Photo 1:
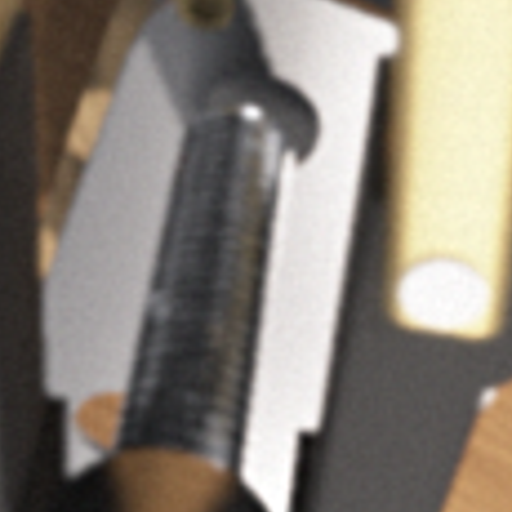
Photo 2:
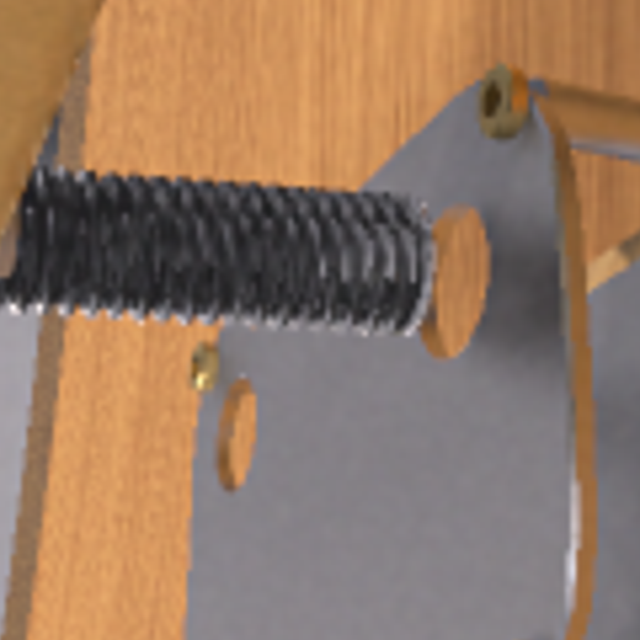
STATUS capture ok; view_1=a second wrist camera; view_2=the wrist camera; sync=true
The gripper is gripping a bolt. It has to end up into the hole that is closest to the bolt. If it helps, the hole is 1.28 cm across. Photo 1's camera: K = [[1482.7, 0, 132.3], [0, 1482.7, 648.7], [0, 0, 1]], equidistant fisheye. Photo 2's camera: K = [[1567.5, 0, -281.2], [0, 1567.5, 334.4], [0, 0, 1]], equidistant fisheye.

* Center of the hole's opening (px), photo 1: (262, 124)
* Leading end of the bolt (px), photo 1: (236, 148)
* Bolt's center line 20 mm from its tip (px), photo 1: (214, 271)
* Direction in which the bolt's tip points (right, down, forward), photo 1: [0.16, -0.82, 0.55]
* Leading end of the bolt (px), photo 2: (408, 266)
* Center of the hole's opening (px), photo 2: (450, 281)
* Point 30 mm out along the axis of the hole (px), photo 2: (100, 228)
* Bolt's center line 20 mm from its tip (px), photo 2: (178, 250)
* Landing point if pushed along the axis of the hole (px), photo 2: (438, 271)
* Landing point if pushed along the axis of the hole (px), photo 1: (240, 133)
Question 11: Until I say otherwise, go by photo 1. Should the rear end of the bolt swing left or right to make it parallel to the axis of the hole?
Left
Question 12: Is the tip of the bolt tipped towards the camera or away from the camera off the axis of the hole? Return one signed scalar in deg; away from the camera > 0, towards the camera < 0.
-3
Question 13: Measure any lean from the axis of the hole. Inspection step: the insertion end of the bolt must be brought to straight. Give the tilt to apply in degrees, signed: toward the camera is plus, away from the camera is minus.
-3°
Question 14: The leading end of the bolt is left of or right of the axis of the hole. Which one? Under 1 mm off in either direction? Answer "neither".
Left
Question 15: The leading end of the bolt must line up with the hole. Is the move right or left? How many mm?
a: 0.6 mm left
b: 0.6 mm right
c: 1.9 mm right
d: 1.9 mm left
c
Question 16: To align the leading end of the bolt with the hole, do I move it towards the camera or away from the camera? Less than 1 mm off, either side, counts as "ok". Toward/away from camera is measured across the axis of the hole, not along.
Towards
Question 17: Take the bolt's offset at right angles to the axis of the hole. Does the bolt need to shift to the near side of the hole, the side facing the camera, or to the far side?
near
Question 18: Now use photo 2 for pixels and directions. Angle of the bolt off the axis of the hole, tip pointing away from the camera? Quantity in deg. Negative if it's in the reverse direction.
-1
